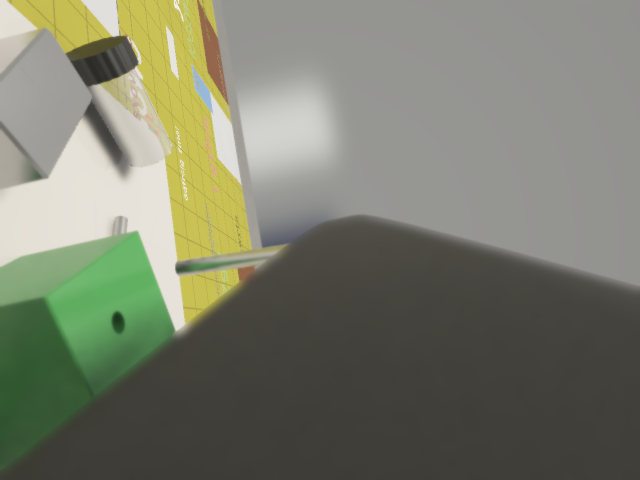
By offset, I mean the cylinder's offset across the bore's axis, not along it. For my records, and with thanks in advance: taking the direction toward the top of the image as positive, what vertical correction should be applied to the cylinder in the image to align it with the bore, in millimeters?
-10.8 mm

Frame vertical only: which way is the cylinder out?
Toward the top

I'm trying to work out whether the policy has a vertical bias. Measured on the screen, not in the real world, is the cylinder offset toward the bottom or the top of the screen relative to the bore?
Top

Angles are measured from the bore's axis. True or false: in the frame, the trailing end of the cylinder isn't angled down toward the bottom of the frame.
False

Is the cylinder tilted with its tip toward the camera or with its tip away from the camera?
It's tilted 10° with its tip away from the camera.

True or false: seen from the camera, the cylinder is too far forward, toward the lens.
False
